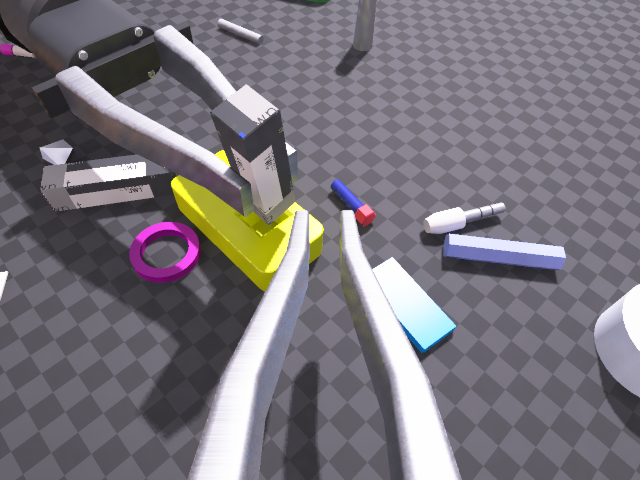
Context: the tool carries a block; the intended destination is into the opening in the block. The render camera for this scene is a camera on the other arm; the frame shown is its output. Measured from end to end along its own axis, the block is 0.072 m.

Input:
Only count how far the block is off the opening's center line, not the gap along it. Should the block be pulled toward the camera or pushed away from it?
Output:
pushed
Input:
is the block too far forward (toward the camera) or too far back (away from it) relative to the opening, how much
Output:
too far forward, 3.4 mm
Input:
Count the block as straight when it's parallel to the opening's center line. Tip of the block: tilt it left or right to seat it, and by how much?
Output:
Left by 5°
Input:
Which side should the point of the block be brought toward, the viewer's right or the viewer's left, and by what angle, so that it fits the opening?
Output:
The viewer's left, 5°
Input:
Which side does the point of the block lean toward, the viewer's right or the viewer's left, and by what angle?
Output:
The viewer's right, 5°
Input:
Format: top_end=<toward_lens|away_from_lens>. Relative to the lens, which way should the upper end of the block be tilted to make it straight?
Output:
top_end=away_from_lens
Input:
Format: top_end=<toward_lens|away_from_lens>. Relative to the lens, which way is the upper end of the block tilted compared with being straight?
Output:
top_end=toward_lens
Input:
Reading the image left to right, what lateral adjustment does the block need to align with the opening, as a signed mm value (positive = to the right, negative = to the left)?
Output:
-3.9 mm
